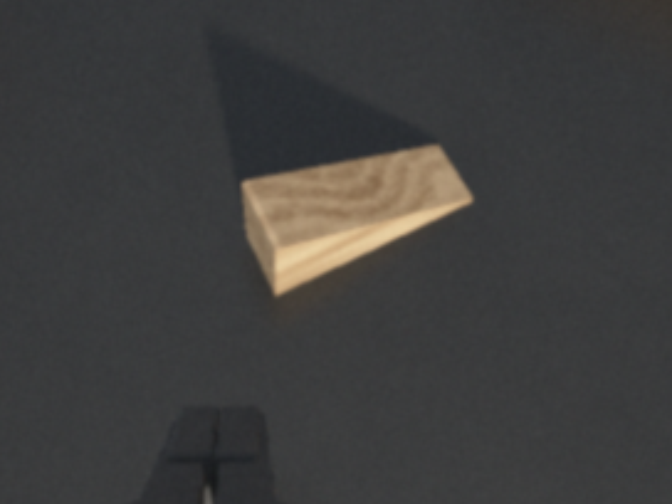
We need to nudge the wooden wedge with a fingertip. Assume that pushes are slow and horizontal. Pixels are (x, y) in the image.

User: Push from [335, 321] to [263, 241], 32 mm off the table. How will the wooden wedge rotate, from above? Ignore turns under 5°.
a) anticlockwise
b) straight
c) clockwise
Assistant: c
